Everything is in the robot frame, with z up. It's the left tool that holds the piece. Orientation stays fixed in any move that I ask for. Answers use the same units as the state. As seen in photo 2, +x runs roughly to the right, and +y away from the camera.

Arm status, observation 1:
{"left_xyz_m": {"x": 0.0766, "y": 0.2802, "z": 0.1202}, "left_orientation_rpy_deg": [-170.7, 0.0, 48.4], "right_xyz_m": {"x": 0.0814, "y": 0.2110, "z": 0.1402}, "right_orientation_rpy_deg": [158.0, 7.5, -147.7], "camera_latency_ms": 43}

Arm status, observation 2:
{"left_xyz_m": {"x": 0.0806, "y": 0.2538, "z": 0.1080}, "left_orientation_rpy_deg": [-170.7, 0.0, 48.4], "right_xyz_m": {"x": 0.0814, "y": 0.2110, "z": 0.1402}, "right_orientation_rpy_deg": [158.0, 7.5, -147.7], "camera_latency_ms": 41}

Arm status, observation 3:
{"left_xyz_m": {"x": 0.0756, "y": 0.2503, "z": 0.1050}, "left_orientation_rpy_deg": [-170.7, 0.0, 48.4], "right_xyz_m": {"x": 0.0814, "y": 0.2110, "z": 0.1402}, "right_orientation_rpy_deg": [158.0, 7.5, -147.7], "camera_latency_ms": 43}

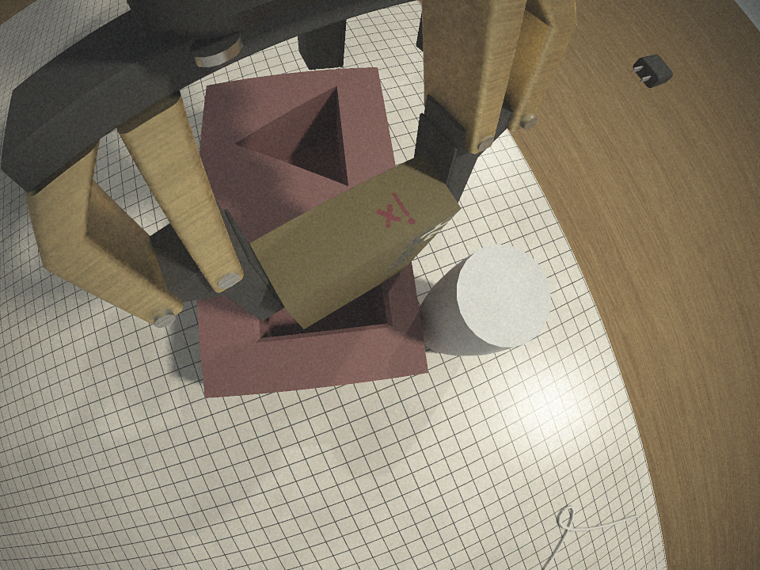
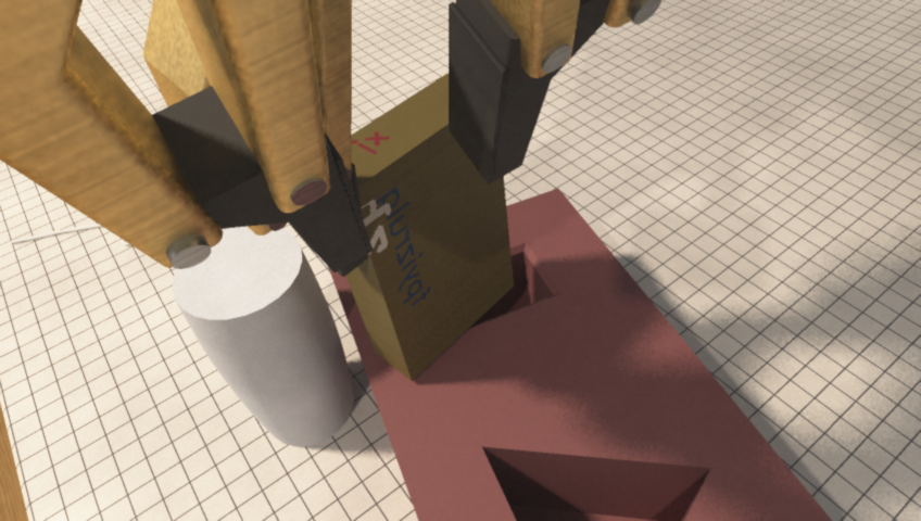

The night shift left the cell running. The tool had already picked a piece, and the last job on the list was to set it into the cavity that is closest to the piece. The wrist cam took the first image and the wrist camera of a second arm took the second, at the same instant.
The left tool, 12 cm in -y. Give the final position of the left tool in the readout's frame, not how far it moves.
{"x": 0.0756, "y": 0.1303, "z": 0.1050}
